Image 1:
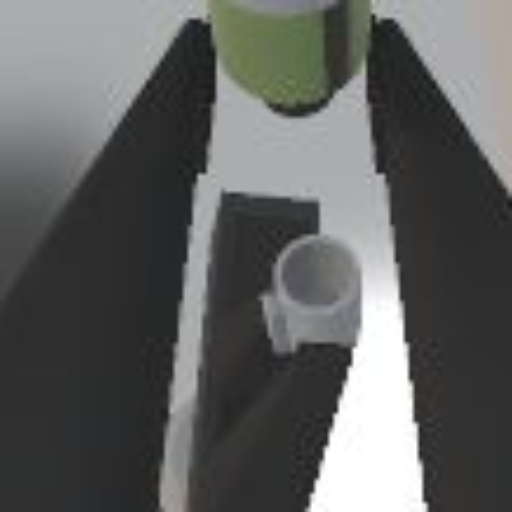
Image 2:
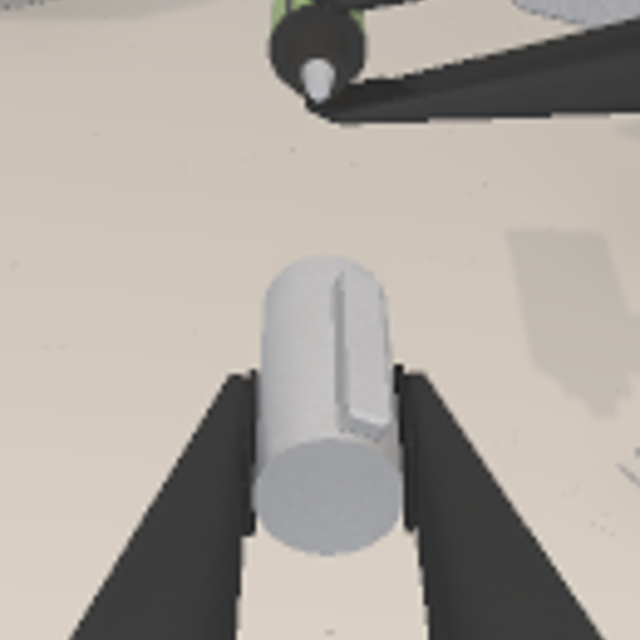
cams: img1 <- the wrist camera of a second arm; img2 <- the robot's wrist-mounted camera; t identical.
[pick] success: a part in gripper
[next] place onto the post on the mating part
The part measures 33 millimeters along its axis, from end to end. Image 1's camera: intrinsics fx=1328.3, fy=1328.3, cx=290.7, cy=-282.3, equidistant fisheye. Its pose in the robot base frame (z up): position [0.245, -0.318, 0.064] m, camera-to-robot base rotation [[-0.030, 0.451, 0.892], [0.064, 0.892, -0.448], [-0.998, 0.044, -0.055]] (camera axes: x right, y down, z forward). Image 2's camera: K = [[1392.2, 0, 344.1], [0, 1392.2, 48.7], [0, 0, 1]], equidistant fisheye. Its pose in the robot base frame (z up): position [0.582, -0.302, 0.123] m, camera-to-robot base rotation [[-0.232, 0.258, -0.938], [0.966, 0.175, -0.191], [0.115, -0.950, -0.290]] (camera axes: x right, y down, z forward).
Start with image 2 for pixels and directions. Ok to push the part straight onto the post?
Yes. It's lined up and straight, so push it straight on.
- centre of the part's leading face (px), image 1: [317, 273]
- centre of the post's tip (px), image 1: [299, 106]
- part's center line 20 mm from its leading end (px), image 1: [320, 309]
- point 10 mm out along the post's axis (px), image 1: [302, 142]
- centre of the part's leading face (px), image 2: [325, 307]
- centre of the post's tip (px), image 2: [318, 91]
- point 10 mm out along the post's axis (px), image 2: [318, 118]
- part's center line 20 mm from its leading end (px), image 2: [327, 414]
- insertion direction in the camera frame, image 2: [-0.02, -0.35, 0.94]
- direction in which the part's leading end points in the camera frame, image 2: [-0.02, -0.35, 0.94]
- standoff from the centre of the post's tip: 60.7 mm
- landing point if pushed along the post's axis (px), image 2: [320, 93]
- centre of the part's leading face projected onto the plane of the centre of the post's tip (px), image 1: [301, 109]
